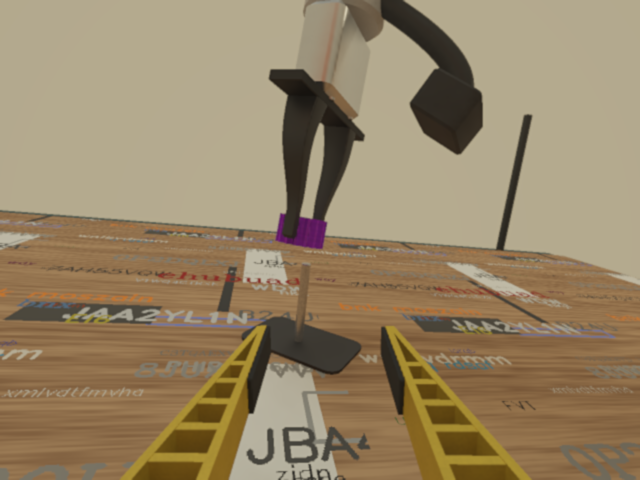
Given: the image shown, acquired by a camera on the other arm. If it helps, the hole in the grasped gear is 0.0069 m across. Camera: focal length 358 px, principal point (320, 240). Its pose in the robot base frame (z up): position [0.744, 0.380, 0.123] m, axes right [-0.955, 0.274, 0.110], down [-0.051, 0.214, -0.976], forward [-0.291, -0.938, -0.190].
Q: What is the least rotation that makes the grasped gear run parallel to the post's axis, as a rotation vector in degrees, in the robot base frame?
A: [-7, 7, 0]
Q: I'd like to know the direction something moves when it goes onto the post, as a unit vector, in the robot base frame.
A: [0.00, 0.00, -1.00]
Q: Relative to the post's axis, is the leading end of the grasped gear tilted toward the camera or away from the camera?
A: toward
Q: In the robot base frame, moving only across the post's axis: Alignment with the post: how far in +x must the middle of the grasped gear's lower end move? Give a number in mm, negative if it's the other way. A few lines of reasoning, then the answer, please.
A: Move right ≈ 6.3 mm, along [-0.97, 0.25, 0.00]
Move away from the camera ≈ 0.4 mm, along [-0.25, -0.97, 0.00]
x: 6.3 × -0.97 + 0.4 × -0.25 = -6.2 mm
Answer: -6.2
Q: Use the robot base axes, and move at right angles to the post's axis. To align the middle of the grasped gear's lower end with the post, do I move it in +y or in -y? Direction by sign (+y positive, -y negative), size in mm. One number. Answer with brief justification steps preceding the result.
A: Move right ≈ 6.3 mm, along [-0.97, 0.25, 0.00]
Move away from the camera ≈ 0.4 mm, along [-0.25, -0.97, 0.00]
y: 6.3 × 0.25 + 0.4 × -0.97 = 1.2 mm
Answer: 1.2
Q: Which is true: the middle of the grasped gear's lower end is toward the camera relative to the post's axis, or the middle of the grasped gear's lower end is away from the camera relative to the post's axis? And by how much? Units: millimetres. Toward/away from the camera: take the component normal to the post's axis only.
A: Hard to tell from this view: probably between 9.0 mm toward and 2.0 mm away. I'd look again from closer, or from another side.
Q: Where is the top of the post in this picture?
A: (306, 263)
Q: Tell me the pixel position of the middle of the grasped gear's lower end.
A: (298, 244)
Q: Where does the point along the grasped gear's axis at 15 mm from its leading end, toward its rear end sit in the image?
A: (302, 222)
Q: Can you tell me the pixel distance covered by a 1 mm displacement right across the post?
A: 1.5
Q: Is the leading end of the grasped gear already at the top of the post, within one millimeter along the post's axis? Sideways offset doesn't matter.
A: no
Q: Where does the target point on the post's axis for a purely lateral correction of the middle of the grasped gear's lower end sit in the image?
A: (308, 245)
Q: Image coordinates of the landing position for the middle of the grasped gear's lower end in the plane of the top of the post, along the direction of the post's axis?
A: (297, 262)
